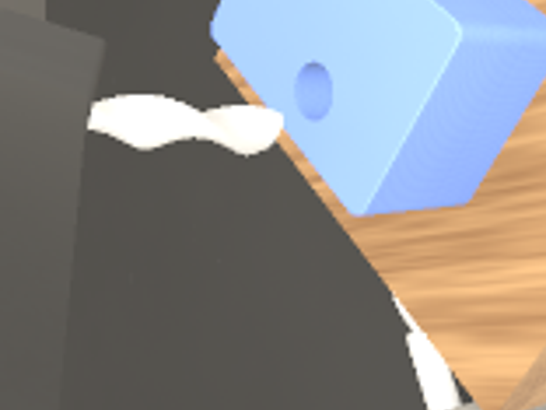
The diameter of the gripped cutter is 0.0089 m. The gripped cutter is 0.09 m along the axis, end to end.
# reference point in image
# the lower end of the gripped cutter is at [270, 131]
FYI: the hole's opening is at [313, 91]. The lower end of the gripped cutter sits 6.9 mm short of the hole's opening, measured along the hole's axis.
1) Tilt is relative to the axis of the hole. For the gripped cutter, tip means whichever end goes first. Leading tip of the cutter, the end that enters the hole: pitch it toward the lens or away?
Toward the lens

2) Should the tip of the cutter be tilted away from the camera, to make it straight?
No

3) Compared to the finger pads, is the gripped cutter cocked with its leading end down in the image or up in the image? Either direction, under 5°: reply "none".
down

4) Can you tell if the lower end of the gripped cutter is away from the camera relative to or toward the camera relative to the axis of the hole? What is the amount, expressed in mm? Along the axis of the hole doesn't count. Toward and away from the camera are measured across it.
5 mm away

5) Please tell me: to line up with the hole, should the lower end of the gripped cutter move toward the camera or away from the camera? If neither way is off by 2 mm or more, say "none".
toward

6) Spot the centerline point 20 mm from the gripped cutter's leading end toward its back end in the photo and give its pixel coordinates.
[183, 124]

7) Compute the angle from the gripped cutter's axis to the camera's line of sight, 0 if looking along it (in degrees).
48

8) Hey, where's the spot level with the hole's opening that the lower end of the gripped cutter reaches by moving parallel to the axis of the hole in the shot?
[298, 131]

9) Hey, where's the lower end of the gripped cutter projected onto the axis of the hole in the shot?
[284, 91]
